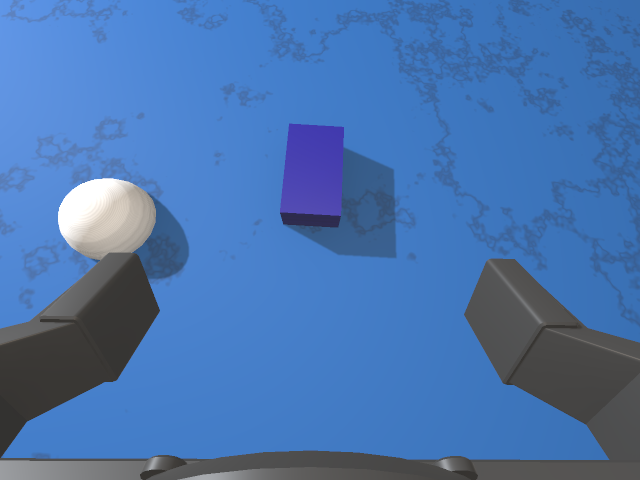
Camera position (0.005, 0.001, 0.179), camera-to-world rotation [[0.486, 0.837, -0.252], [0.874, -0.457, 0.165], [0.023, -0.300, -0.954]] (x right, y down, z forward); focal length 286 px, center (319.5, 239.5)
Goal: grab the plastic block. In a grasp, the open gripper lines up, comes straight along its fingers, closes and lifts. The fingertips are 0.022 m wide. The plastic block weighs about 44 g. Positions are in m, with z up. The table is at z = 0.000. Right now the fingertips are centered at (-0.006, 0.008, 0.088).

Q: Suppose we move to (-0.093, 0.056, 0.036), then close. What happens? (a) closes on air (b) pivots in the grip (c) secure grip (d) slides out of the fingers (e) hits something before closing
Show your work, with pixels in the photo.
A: Open fingertips: (228, 130) and (400, 134)
Their height above the table: 0.036 m
Way in: clear.
Between the pads: nothing. They close 0.009 m to the side of it.
Answer: a

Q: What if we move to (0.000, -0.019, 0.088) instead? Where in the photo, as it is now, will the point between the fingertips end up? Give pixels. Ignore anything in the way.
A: (244, 347)

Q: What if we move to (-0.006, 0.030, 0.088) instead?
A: (372, 254)
